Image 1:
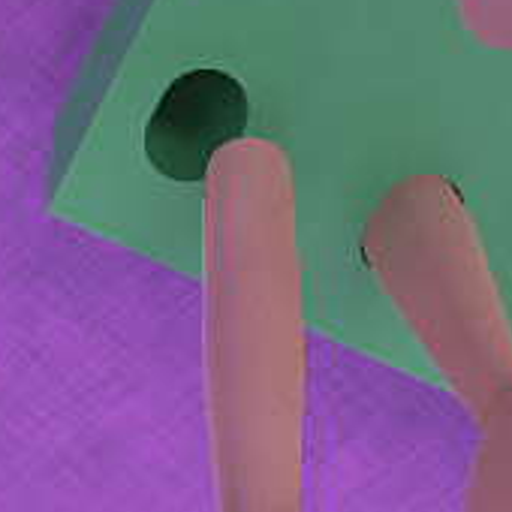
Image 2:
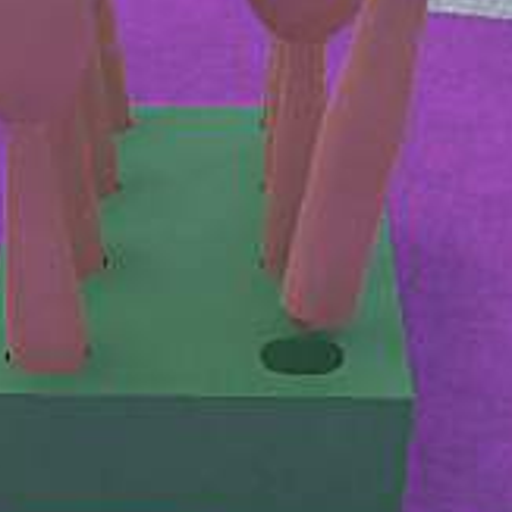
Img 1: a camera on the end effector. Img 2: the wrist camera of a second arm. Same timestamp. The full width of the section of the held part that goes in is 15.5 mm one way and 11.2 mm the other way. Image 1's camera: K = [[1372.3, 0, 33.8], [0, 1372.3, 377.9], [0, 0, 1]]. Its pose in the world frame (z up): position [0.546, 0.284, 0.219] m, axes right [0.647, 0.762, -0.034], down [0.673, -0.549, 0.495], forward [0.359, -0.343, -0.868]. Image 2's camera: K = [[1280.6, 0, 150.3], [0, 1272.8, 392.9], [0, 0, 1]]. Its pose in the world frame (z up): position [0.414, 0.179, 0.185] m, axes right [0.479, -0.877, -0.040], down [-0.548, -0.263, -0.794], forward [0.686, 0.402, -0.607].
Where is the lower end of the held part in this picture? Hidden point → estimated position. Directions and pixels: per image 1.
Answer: (246, 172)
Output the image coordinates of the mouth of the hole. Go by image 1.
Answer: (196, 126)
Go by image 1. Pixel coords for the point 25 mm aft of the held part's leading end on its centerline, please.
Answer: (249, 276)
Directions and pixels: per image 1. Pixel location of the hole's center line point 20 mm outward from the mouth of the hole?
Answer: (206, 180)
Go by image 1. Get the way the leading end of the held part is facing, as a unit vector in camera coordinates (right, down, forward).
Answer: [0.10, -0.63, 0.77]
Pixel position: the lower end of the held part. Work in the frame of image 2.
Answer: (312, 321)
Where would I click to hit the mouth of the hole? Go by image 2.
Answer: (301, 355)
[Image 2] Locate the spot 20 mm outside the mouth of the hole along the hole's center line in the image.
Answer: (305, 269)
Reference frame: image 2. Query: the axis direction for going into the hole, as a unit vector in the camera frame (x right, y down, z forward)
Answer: [0.04, 0.79, 0.61]
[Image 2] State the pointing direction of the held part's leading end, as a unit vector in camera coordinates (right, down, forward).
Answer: [-0.14, 0.78, 0.60]
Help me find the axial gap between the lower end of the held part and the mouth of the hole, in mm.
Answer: 2.3
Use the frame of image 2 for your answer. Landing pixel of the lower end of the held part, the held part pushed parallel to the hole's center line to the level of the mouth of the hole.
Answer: (311, 330)
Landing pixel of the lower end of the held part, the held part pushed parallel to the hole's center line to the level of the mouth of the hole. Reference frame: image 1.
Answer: (244, 166)
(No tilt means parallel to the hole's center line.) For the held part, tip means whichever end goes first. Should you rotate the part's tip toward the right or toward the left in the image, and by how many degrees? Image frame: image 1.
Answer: Toward the left, 6°
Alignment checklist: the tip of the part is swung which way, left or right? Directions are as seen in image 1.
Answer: right
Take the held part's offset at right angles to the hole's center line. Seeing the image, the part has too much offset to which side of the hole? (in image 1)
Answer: The right
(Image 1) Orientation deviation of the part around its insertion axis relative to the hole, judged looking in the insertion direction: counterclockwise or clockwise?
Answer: counterclockwise
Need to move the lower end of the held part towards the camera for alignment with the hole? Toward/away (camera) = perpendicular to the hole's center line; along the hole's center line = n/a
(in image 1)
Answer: yes
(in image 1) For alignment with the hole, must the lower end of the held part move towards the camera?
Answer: yes
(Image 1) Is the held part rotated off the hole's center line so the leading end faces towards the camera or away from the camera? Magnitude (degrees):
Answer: 8° towards
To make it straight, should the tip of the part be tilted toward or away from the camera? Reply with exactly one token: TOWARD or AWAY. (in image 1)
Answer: AWAY
